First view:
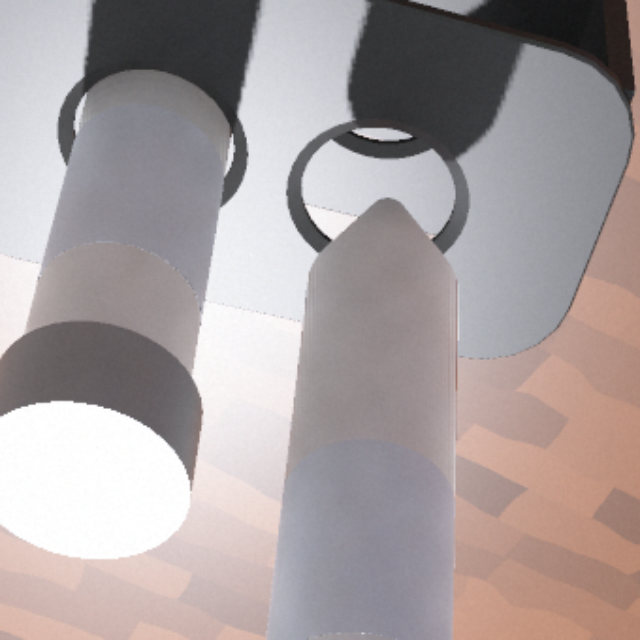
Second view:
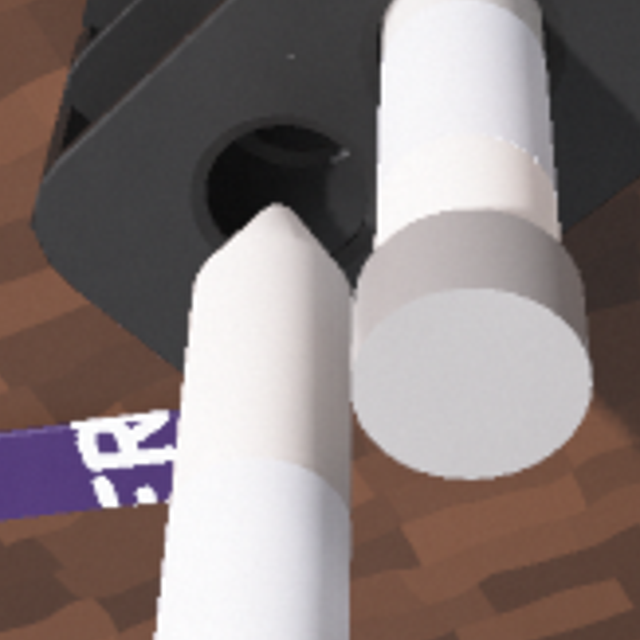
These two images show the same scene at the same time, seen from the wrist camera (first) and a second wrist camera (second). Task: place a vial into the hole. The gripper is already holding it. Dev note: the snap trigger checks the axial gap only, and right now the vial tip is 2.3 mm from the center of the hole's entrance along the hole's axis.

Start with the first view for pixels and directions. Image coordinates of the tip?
[388, 213]
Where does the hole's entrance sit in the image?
[378, 199]
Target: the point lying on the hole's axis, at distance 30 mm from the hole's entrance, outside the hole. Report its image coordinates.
[367, 368]
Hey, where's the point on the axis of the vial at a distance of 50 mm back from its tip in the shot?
[368, 512]
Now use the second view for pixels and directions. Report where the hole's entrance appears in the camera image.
[286, 202]
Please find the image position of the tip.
[278, 221]
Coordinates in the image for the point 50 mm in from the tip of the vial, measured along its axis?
[259, 534]
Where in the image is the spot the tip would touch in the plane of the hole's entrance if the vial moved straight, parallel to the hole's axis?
[279, 209]
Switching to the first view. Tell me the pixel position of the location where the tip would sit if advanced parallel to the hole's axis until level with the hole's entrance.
[388, 201]
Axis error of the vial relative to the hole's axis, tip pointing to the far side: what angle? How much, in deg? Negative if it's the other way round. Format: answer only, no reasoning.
1
